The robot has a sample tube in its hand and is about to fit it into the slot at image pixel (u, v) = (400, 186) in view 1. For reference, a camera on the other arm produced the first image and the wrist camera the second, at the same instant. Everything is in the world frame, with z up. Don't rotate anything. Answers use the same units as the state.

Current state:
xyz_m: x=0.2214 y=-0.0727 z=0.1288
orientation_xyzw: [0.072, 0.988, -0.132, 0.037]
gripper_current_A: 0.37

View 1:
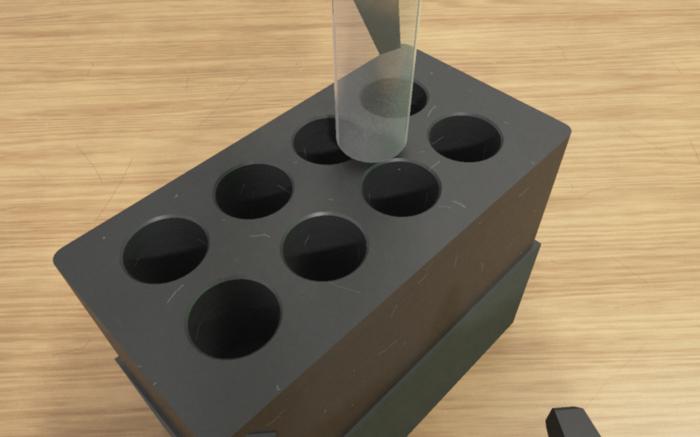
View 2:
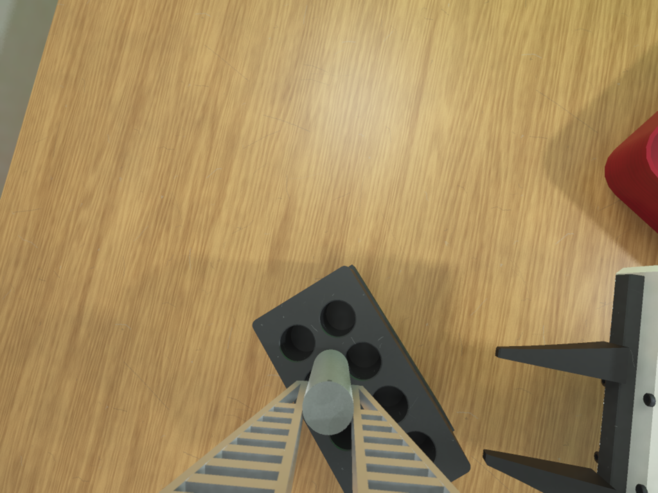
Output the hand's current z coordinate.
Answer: 0.1288

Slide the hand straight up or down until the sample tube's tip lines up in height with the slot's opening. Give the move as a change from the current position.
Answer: x=0.0000 y=0.0000 z=-0.0018
